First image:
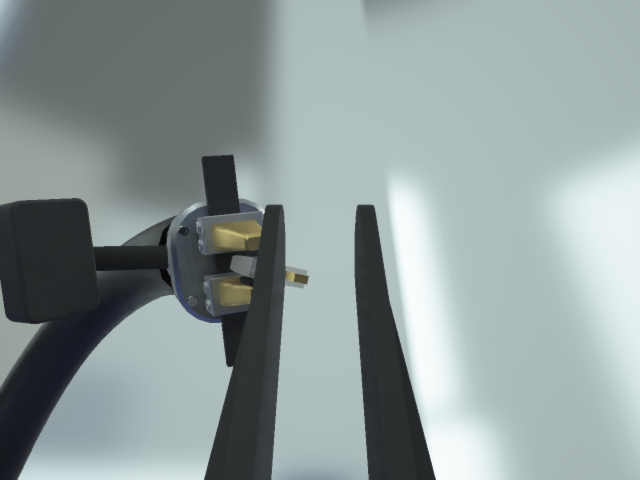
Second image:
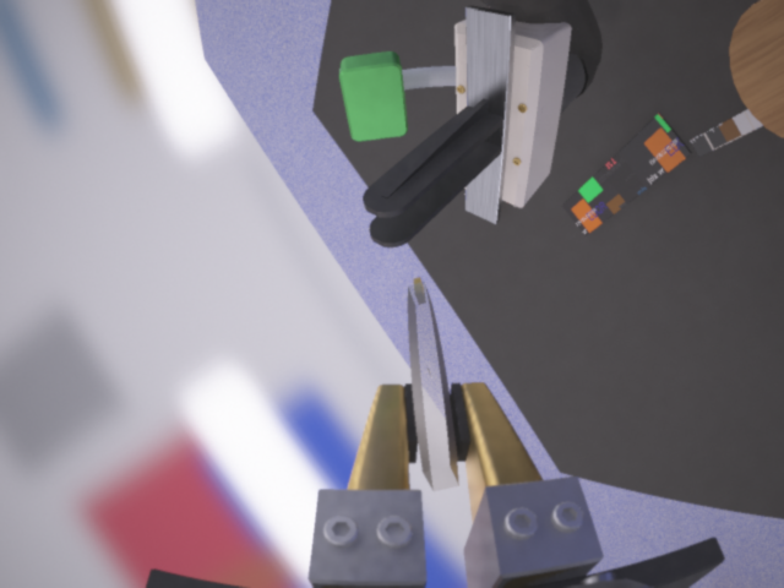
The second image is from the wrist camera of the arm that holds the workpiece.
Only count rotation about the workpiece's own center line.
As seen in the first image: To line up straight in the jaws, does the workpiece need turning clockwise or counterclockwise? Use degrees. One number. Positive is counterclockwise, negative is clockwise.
20

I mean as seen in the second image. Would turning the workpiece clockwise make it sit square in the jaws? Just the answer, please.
yes
